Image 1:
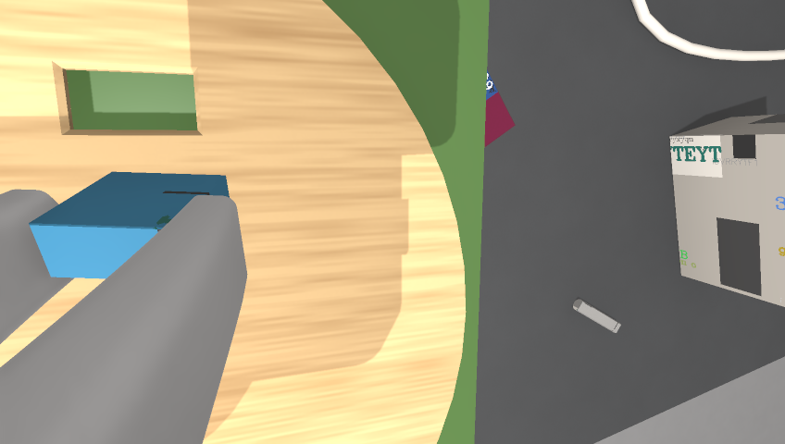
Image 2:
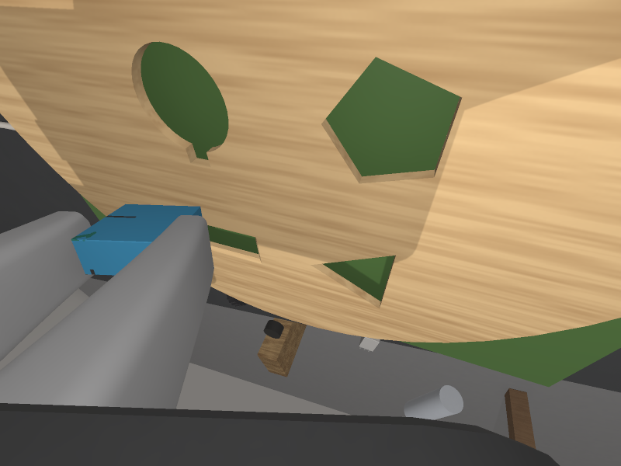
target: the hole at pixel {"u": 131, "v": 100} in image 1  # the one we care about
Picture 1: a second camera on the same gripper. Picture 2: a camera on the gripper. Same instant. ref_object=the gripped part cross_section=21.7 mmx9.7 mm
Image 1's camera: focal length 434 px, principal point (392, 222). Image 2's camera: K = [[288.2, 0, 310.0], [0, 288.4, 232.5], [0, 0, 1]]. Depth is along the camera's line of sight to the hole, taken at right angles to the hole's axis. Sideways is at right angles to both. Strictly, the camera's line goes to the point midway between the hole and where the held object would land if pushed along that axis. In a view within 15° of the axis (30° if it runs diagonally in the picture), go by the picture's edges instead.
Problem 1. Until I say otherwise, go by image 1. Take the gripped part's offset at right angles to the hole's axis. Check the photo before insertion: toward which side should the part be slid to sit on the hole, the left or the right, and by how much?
The left, 9 mm
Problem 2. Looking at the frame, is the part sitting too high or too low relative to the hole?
Too low
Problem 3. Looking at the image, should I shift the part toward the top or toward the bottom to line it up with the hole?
Shift it toward the top of the image.
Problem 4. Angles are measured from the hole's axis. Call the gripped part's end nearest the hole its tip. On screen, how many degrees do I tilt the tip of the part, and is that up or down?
18°, down
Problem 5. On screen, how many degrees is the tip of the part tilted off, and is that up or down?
18°, up
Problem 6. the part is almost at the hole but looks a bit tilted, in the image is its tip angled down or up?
its tip is angled up.
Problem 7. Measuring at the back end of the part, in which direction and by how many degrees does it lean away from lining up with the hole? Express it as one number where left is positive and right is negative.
+17°
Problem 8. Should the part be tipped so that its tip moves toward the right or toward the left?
Its tip should move toward the left.
